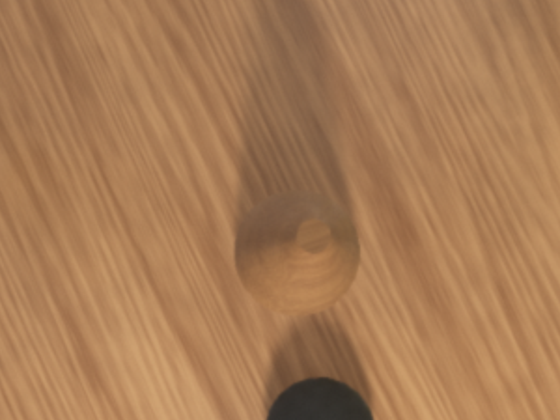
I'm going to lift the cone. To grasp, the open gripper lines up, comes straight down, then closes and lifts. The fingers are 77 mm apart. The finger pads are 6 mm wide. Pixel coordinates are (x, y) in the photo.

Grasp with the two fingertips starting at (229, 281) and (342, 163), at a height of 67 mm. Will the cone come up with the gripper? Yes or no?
No
